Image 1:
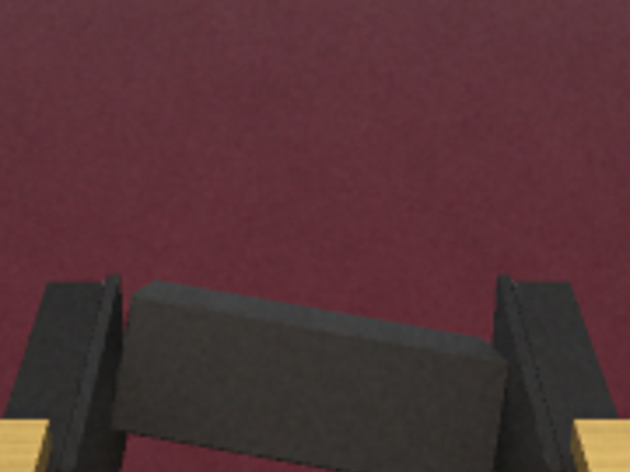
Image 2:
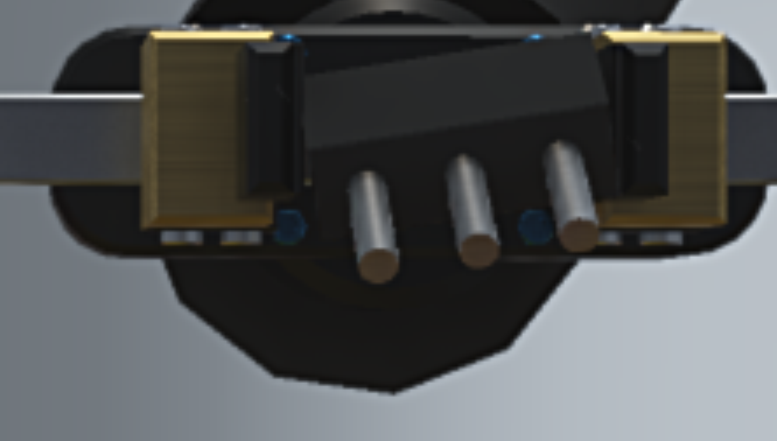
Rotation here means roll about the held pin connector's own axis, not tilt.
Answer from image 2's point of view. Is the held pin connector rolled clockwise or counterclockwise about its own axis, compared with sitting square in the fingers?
Counterclockwise
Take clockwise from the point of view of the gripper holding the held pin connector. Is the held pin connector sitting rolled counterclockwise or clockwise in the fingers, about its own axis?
Clockwise
